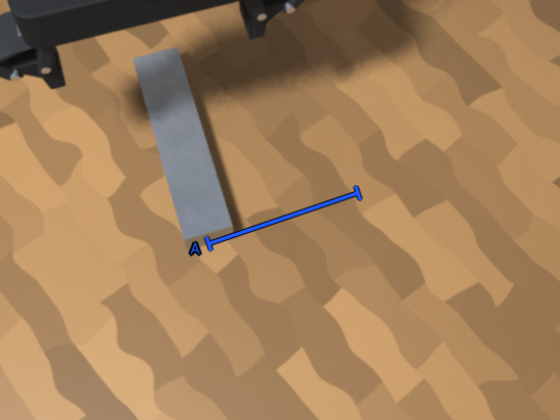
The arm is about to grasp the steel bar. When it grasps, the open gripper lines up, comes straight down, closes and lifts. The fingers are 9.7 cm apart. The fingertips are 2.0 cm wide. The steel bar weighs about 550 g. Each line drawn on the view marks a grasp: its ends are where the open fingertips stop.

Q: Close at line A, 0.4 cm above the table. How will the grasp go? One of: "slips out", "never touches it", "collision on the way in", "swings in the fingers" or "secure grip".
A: collision on the way in
